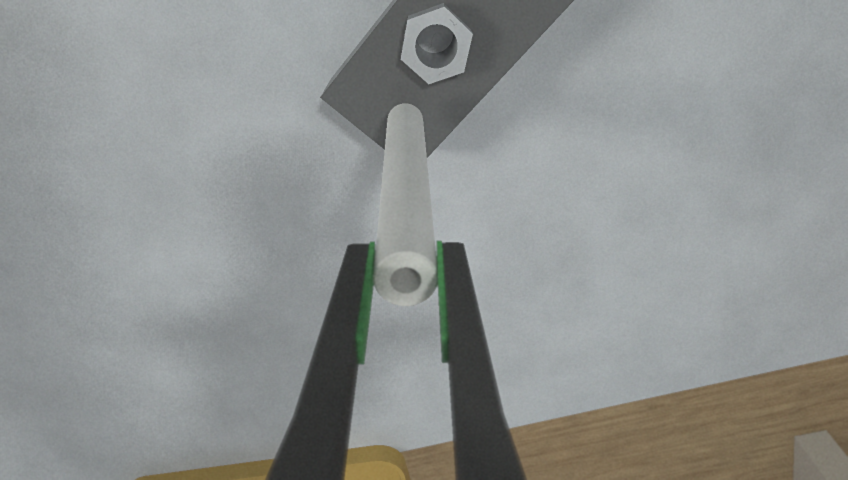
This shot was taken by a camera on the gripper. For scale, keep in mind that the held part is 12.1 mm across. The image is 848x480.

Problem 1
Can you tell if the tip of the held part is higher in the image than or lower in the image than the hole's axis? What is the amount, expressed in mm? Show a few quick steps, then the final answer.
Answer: Tip at [405, 121], hole at [436, 46]
Gap along the axis ≈ 7.2 mm
Pushed straight in, it lands at [405, 114]
Its miss has a component of 68.1 px toward the bottom of the picture
Scale that way ≈ 2.97 px/mm
Offset = 68.1 / 2.97 = 22.9 mm
Answer: 22.9 mm lower
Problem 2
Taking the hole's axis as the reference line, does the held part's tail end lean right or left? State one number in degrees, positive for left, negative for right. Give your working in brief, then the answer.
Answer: Tip at [405, 121]
50 mm back along its center line: [405, 178]
If it were straight, that would be at [401, 178]
The difference has a component of 4.2 px right
At about 3.83 px/mm, that's 4.2 / 3.83 = 1.1 mm
Its tail end leans asin(1.1 / 50) = 1° that way, so its tip points left
Answer: -1
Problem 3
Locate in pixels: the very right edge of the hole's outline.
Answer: [457, 46]
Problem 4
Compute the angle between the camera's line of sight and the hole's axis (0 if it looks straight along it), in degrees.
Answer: 10
